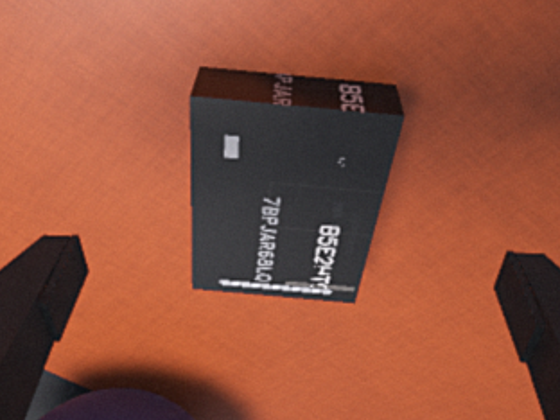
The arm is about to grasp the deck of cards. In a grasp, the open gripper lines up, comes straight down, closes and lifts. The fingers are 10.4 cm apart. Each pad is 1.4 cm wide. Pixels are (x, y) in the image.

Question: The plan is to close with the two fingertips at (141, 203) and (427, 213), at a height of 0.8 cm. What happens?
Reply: It's held firmly, and lifts cleanly.
